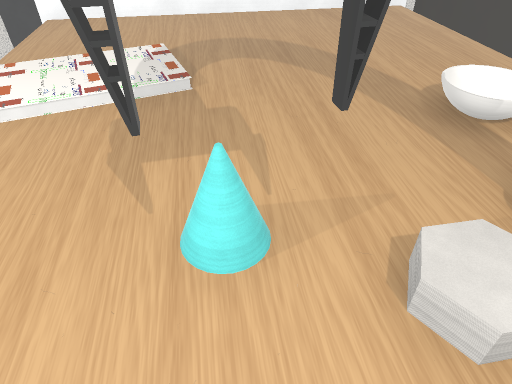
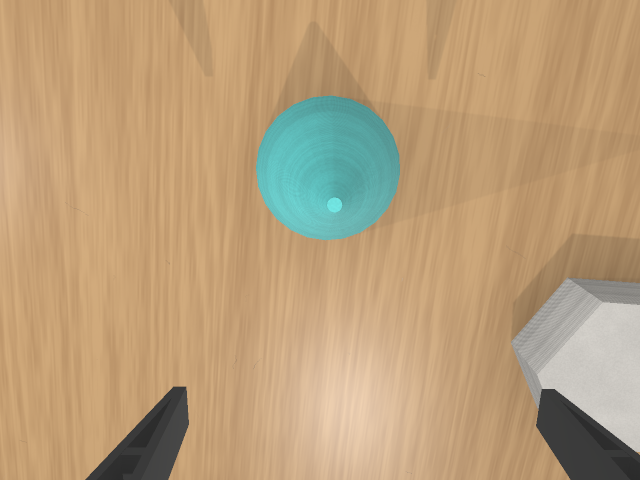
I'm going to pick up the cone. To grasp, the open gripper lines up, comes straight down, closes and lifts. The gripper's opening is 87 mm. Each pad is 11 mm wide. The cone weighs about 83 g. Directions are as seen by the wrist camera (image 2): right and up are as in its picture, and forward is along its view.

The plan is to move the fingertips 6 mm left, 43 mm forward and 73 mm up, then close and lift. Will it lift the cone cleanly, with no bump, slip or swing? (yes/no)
no

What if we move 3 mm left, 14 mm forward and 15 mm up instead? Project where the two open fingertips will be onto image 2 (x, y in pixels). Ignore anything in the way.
(192, 334) and (506, 336)
